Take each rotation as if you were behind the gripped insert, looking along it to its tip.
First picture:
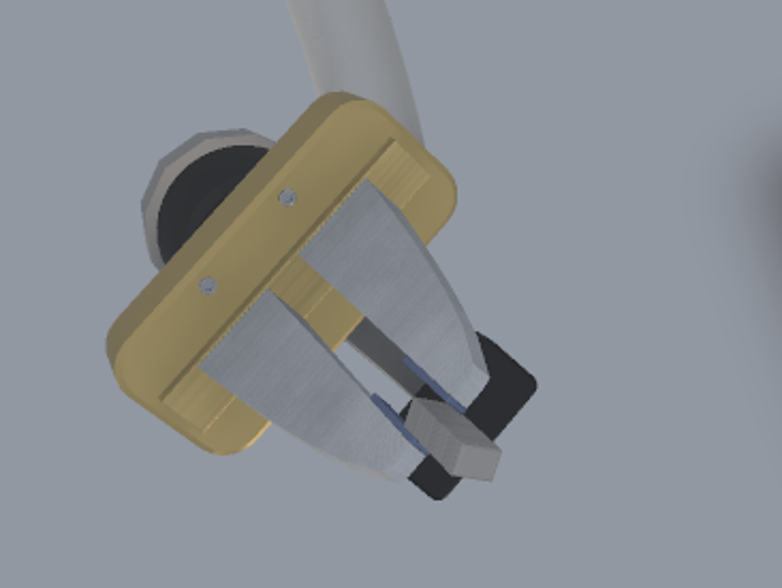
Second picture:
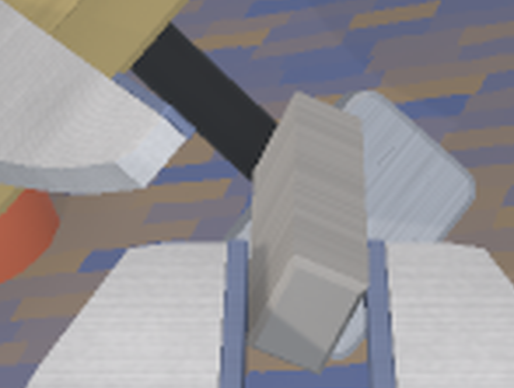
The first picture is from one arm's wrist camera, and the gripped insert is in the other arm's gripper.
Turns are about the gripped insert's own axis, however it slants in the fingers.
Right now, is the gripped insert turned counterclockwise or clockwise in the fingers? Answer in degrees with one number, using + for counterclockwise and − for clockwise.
-25

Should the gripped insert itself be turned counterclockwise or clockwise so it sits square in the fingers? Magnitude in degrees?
counterclockwise, 25°
